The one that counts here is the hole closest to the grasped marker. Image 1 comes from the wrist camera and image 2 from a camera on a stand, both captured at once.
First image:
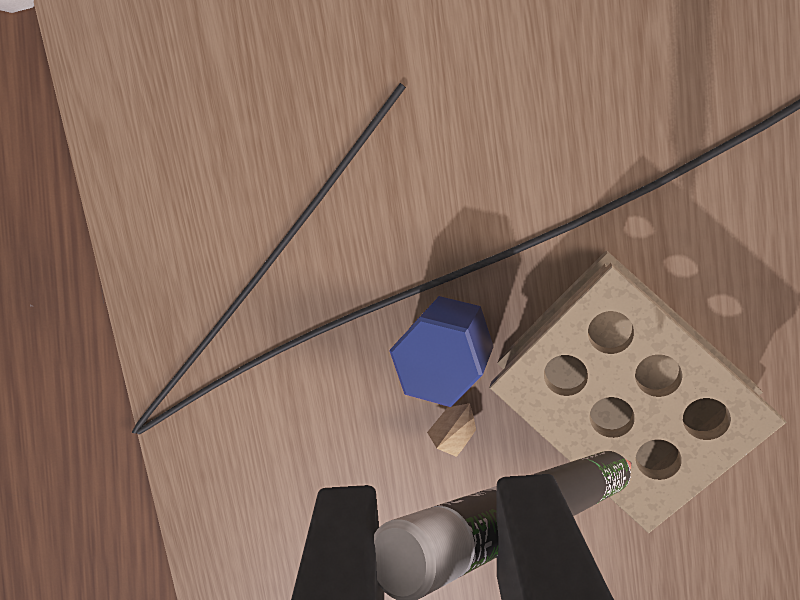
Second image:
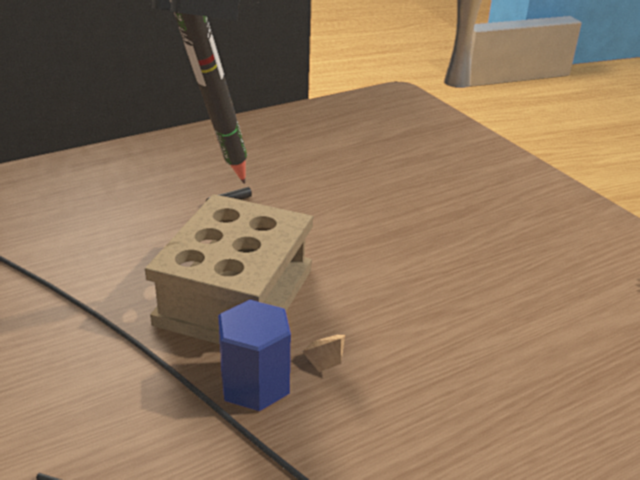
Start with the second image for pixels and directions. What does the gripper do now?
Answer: Tilt the grasped marker's back end 10° to the right and 24° away from the viewer, pivoting on its leading end. Move the grasped marker 3.2 mm toward the viewer. Then slide it straight in.
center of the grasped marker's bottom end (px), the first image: (629, 463)
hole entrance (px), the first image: (611, 417)
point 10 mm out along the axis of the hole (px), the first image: (613, 428)
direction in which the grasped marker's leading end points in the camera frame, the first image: [0.53, 0.09, 0.84]
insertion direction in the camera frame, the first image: [0.24, -0.21, 0.95]
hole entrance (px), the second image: (246, 244)
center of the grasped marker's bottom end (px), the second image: (244, 183)
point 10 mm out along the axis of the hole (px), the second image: (246, 228)
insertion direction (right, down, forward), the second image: [-0.03, 0.83, 0.56]
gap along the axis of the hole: 34.4 mm
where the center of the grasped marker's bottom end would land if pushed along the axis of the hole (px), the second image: (245, 241)
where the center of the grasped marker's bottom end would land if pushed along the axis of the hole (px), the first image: (621, 419)
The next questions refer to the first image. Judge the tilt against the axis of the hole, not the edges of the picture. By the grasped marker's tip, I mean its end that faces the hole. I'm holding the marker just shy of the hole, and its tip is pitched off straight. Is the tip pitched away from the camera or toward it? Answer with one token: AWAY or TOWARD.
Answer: AWAY
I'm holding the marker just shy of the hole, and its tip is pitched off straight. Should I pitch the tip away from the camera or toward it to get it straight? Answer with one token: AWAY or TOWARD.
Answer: TOWARD
